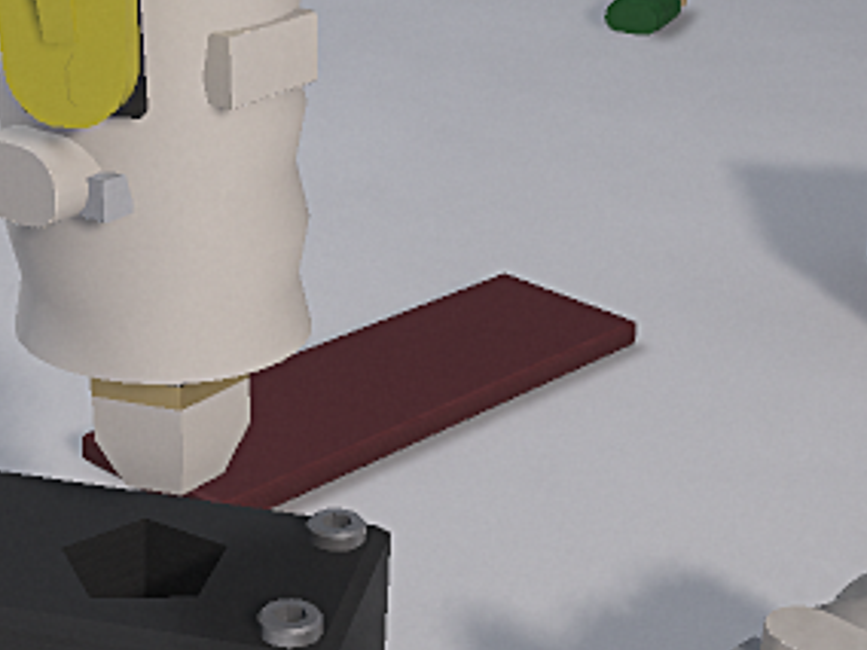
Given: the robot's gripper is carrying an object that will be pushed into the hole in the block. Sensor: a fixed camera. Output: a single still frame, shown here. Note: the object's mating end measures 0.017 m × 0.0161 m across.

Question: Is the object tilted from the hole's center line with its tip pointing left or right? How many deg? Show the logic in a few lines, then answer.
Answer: Tip at (172, 472)
50 mm back along its center line: (146, 29)
If it were straight, that would be at (172, 30)
The difference has a component of 26.4 px left
At about 10.08 px/mm, that's 26.4 / 10.08 = 2.6 mm
Its tail end leans asin(2.6 / 50) = 3° that way, so its tip points right
Answer: Right, 3 degrees
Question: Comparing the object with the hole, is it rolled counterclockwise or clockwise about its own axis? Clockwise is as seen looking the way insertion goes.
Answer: Clockwise
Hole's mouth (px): (144, 560)
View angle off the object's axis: 63 degrees
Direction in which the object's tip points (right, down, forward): [0.00, 0.91, 0.42]
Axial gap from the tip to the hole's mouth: 11.2 mm
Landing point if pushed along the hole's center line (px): (172, 560)
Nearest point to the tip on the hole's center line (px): (144, 472)
